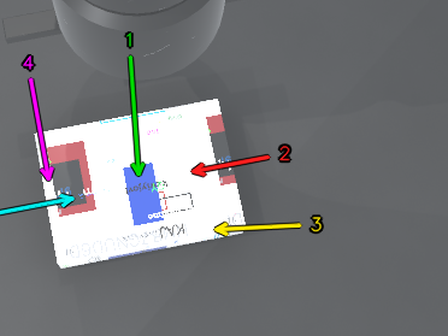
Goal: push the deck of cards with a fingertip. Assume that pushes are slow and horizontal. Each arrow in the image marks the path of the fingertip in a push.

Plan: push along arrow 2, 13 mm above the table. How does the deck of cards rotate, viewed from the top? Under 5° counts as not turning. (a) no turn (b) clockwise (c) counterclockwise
a
